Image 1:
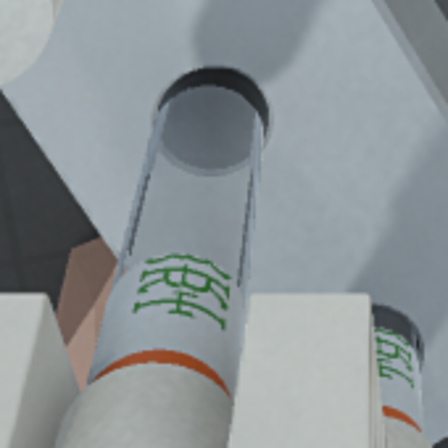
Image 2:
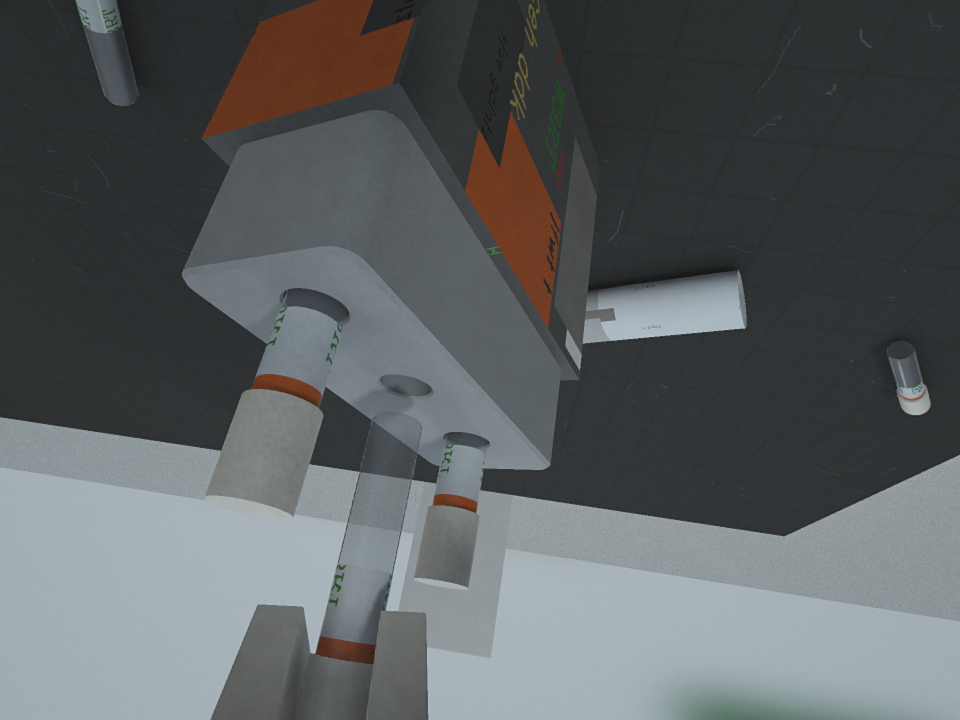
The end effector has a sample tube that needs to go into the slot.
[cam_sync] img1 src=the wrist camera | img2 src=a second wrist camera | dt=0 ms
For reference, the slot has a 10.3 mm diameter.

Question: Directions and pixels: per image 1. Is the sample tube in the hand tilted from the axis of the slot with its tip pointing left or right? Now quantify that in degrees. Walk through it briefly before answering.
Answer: Tip at [208, 132]
30 mm back along its center line: [171, 335]
If it were straight, that would be at [176, 340]
The difference has a component of 5.6 px left
At about 14.47 px/mm, that's 5.6 / 14.47 = 0.4 mm
Its back end leans asin(0.4 / 30) = 1° that way, so its tip points right
Final answer: 1 deg right

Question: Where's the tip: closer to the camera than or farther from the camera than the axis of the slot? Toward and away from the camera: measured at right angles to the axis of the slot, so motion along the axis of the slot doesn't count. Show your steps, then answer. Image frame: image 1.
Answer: Image 1: tip at [208, 132], slot at [212, 120]
Image 2: tip at [398, 420], slot at [405, 387]
Let g be the gap along the axis, d the offset away from image 1's camera, and s the offset to the right in image 1
s ≈ -0.2 mm
In image 1 it looks 1.0 mm out along the axis: 0.46 g + 0.89 d = 1.0
In image 2 it looks 6.5 mm out along the axis: 0.93 g - 0.38 d - 0.02 s = 6.5
Solving: g = 6.1 mm, d = -2.1 mm
Final answer: Closer
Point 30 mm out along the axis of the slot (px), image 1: [183, 314]
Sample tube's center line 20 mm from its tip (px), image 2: [375, 524]
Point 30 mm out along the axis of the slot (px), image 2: [368, 544]
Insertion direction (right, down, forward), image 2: [0.16, -0.88, 0.44]
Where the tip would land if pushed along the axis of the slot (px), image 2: [405, 391]
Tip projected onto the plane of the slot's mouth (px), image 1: [213, 99]

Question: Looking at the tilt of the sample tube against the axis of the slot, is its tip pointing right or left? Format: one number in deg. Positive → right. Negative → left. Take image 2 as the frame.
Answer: -1

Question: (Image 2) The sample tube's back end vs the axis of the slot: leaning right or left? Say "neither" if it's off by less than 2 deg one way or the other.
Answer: neither
